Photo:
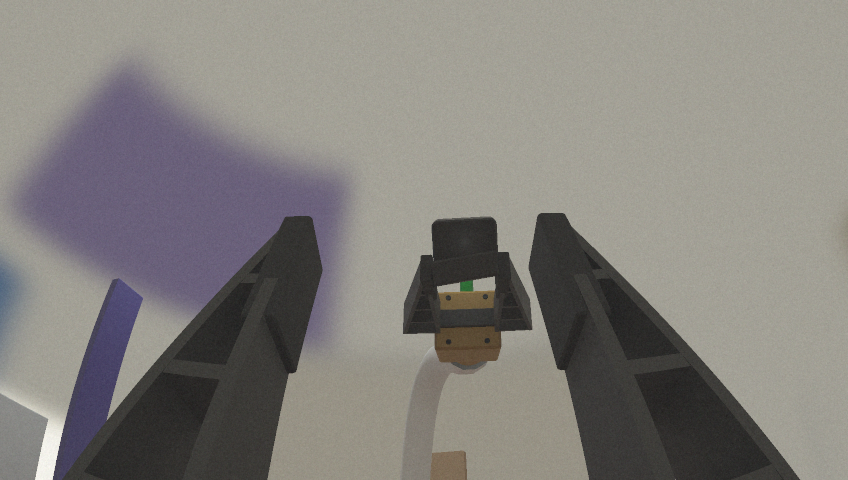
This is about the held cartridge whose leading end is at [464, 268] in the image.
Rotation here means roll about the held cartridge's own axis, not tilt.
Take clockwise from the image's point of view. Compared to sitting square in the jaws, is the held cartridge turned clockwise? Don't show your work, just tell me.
no
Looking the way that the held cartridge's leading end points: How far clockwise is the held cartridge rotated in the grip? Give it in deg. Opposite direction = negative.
8.0
